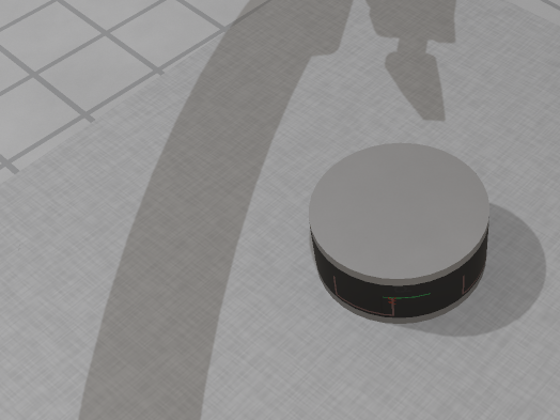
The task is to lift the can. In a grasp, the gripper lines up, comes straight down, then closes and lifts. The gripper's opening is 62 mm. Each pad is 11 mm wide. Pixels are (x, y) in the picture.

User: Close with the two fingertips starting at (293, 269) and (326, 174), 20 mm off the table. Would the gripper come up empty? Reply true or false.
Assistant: true
